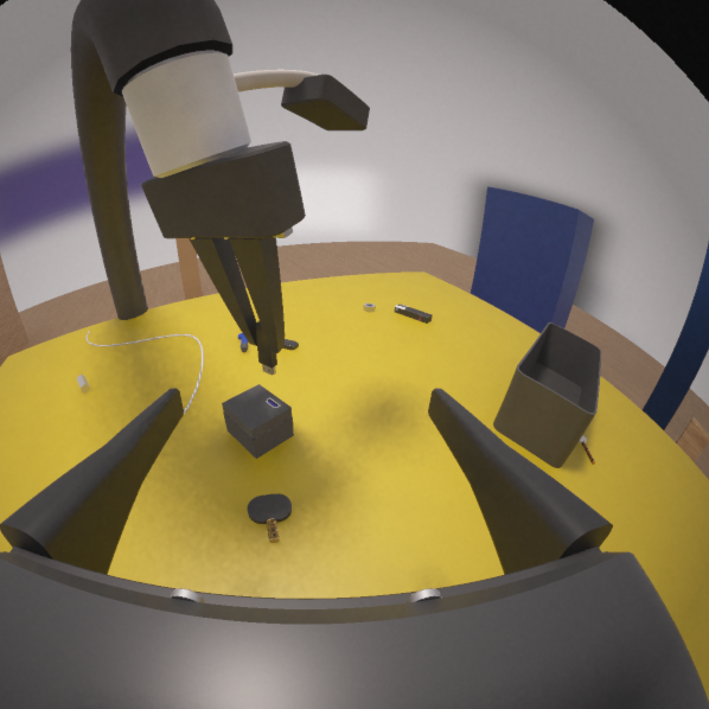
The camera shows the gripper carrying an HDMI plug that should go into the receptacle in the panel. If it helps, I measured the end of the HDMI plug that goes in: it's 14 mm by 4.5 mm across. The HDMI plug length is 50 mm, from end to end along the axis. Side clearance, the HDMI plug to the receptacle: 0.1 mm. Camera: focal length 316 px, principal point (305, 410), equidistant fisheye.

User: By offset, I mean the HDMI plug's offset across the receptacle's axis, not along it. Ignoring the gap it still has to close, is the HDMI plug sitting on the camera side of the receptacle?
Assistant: No
